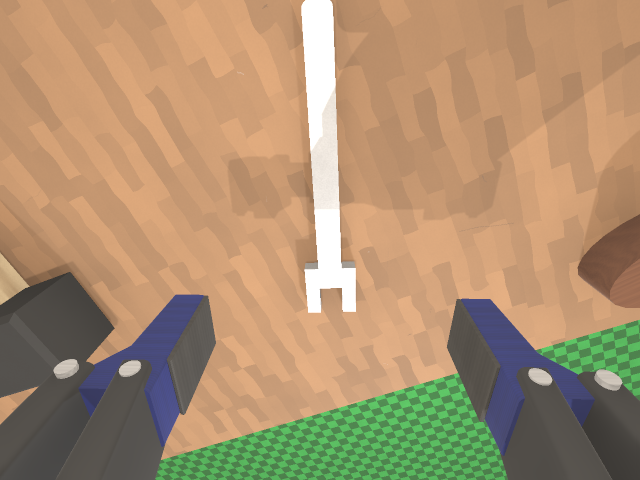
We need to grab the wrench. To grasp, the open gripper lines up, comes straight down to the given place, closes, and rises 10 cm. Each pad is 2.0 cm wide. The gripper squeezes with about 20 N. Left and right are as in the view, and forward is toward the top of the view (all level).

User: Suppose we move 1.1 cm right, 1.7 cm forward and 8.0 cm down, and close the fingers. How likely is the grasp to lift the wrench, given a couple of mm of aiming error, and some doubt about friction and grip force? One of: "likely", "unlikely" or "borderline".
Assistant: borderline
